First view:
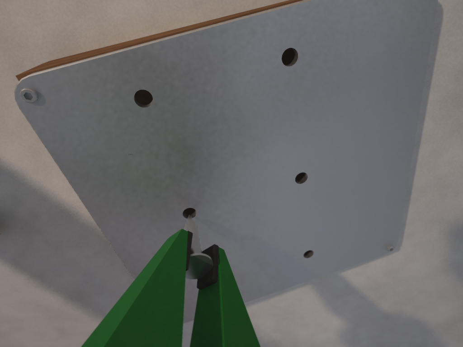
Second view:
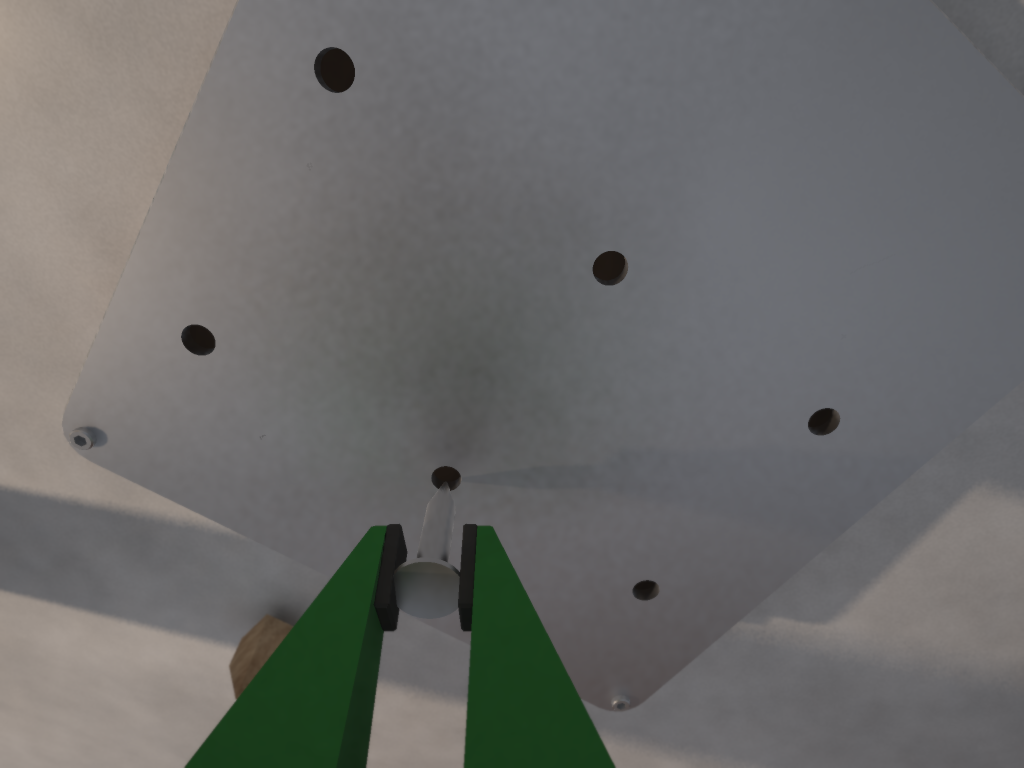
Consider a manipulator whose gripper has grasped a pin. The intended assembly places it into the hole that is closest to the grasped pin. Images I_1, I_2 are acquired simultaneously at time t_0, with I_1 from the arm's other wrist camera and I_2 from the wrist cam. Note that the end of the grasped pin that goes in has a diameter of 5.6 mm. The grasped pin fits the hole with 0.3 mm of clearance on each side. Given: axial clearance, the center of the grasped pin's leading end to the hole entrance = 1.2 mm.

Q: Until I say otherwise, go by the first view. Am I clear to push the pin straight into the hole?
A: Yes. It's lined up and straight, so slide it straight in.
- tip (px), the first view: (189,215)
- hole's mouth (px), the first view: (189,213)
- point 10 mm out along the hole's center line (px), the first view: (191,228)
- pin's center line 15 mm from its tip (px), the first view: (192,238)
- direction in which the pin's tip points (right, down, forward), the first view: [-0.21, -0.50, 0.84]
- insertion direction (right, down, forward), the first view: [-0.21, -0.50, 0.84]
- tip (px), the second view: (445,483)
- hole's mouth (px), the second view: (446,478)
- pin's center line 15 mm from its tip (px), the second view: (437,531)
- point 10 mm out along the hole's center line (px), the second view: (441,508)
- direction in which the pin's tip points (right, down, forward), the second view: [0.00, -0.44, 0.90]
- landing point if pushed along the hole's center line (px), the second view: (446,479)
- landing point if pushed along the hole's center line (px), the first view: (189,213)
